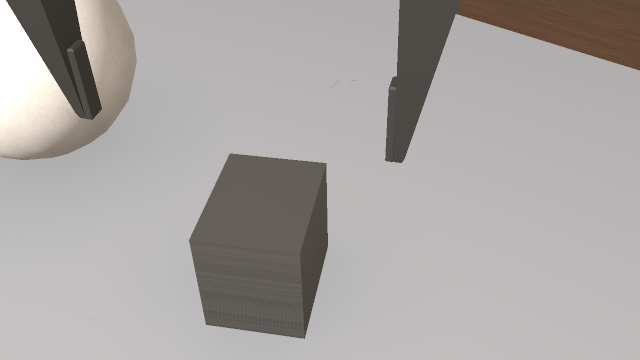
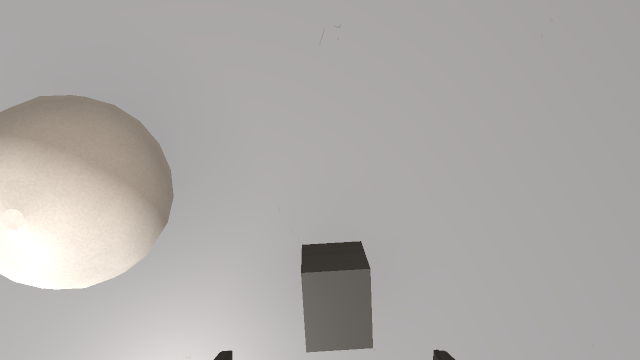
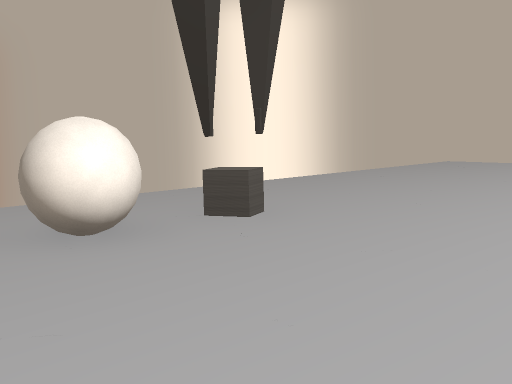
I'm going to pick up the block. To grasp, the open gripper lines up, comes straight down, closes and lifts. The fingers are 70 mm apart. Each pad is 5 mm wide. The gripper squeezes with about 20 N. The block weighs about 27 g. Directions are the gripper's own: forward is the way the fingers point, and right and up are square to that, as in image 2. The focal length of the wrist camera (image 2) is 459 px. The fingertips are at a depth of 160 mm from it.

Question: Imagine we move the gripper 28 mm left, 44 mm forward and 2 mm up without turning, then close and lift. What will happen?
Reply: A finger hits the block on the way in.

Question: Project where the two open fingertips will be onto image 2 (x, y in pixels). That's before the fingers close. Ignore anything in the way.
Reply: (185, 293) and (344, 293)

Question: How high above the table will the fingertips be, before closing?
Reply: 11 mm
